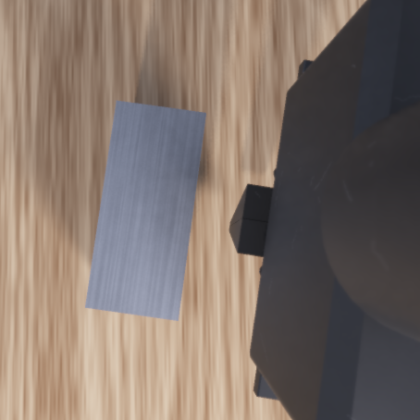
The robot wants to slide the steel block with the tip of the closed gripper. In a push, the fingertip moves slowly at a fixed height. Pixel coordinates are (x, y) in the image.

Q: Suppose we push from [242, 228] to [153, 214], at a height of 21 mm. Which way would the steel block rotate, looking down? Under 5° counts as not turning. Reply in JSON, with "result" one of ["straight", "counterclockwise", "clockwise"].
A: {"result": "straight"}
